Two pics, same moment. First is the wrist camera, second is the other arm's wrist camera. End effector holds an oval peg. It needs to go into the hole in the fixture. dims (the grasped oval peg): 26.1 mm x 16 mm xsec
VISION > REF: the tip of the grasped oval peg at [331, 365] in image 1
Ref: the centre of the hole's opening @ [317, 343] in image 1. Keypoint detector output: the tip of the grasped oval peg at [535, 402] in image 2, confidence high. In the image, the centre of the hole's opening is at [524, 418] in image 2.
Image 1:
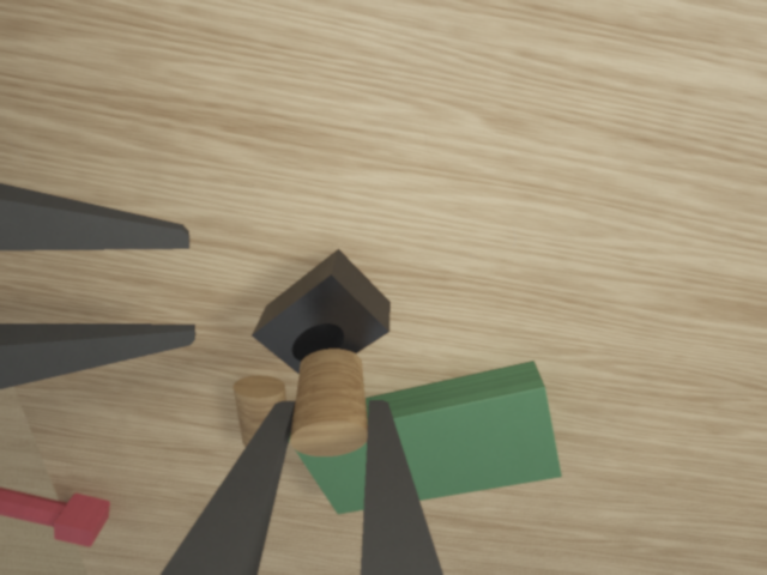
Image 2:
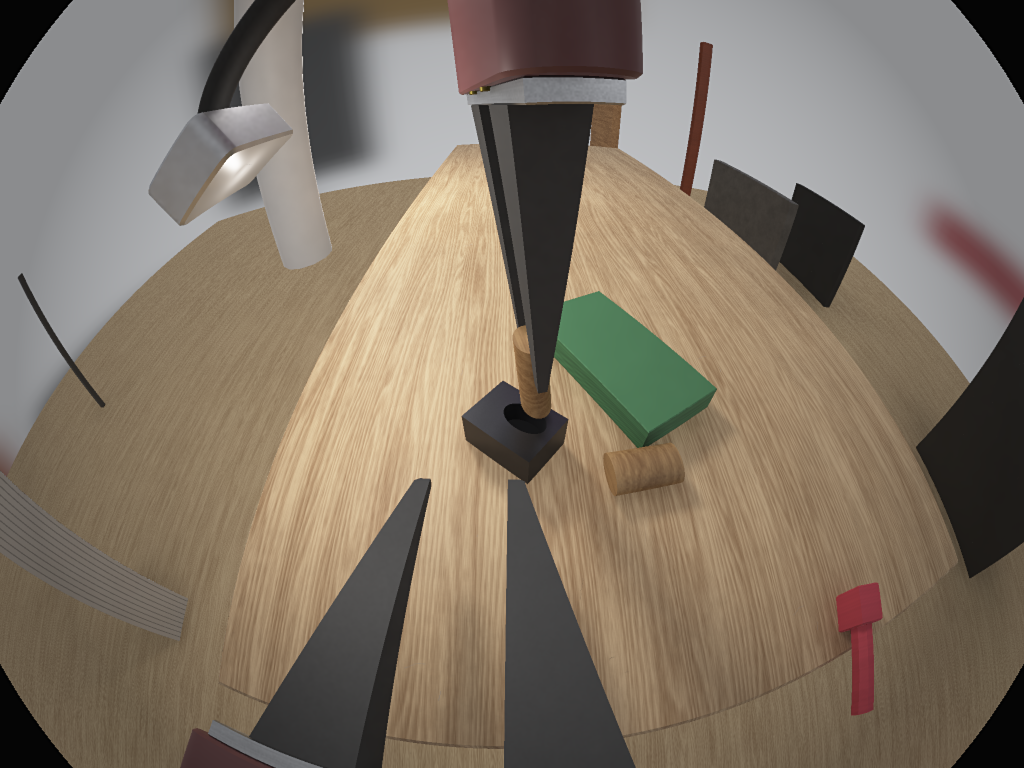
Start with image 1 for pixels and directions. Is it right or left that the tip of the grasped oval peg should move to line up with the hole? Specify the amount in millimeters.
left, 8 mm
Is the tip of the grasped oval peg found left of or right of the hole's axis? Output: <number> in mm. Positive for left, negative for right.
-8
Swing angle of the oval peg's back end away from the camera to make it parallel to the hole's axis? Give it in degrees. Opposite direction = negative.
7
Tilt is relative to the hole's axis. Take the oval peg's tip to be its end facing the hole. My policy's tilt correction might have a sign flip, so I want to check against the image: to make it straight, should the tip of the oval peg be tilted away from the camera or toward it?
The tip should be tilted toward the camera.
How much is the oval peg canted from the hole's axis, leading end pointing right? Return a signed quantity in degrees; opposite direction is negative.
-6
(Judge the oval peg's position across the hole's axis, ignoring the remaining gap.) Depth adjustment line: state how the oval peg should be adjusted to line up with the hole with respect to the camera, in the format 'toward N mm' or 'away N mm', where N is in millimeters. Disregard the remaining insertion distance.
toward 6 mm
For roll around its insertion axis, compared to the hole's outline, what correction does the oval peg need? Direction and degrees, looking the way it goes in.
Counterclockwise 39°
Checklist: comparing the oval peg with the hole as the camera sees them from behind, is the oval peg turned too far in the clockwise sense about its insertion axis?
Yes
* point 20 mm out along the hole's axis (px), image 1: [309, 376]
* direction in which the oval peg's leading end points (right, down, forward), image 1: [-0.10, -0.44, 0.89]
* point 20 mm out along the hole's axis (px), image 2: [525, 393]
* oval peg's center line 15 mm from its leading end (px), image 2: [533, 380]
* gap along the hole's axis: 5 mm
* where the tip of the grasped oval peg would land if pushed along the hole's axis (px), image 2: [535, 407]
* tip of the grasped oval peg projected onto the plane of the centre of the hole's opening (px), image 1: [332, 357]
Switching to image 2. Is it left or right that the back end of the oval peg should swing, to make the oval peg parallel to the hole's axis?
right
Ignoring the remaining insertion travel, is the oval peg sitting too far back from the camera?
Yes.
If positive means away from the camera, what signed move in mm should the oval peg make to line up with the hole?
-8 mm
